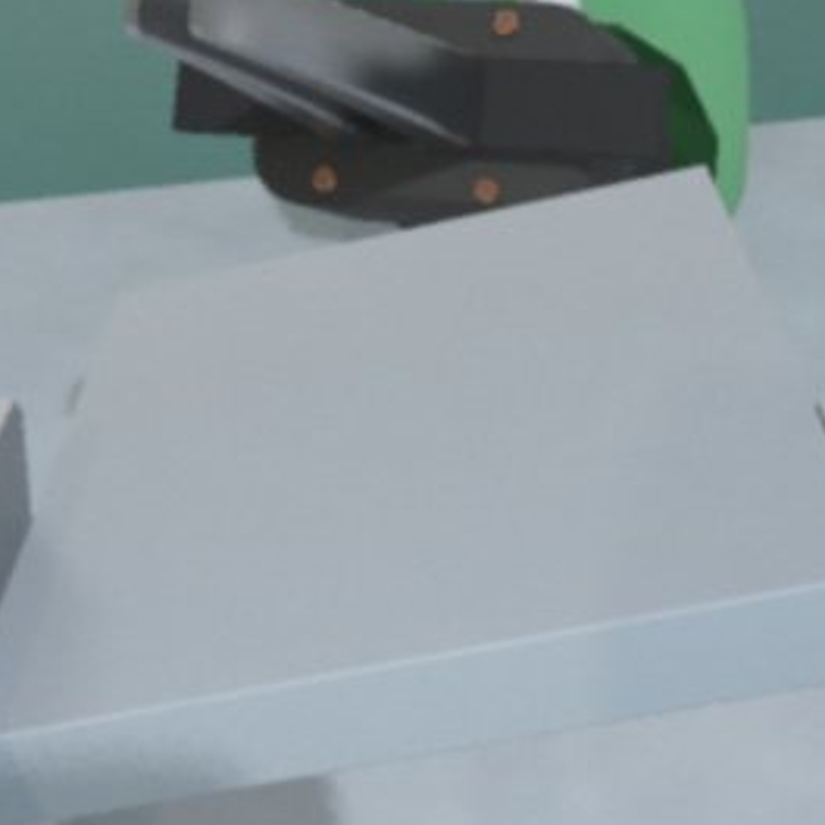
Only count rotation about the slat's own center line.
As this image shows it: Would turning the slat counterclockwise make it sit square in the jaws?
no
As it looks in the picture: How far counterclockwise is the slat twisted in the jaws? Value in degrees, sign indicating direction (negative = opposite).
13
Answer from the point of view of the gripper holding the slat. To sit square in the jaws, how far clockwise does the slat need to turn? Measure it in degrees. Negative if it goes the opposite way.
13
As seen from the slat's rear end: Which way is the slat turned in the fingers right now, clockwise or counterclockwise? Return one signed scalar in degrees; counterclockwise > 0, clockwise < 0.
13
